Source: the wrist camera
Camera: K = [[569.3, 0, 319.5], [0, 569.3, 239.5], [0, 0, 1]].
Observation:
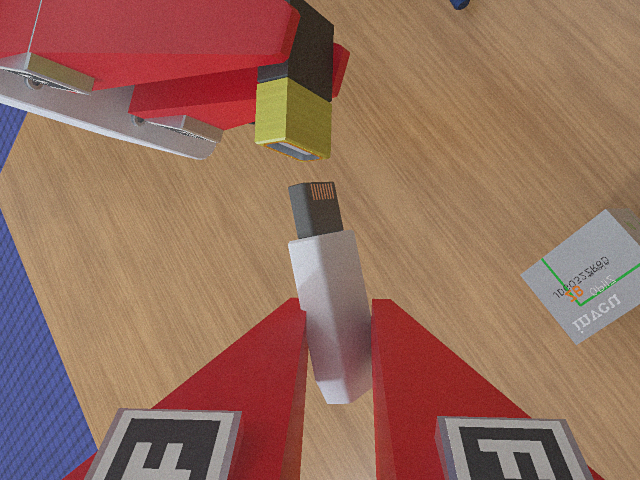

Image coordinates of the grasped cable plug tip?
(311, 184)
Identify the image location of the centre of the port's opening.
(294, 151)
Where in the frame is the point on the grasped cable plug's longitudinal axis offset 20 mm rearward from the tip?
(329, 271)
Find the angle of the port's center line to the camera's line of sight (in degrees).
75 degrees
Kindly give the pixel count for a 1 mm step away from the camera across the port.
1.2
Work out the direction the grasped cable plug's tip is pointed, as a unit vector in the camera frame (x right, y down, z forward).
[-0.20, -0.98, 0.00]
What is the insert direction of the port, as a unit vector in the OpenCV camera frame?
[0.03, -0.99, 0.11]
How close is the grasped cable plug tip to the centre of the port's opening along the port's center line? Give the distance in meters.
0.0054 m
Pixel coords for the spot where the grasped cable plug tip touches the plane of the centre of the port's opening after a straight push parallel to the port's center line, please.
(312, 160)
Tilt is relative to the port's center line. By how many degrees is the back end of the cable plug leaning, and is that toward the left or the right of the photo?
13°, toward the right.
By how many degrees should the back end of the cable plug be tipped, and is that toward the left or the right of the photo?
13°, toward the left.
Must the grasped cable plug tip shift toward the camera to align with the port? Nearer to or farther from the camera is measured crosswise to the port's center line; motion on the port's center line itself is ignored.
Yes
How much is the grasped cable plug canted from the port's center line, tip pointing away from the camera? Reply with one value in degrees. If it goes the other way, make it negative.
-6
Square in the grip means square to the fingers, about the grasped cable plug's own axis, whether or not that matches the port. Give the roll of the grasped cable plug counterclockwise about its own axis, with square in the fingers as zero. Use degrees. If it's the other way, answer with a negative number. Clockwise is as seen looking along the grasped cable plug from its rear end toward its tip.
29
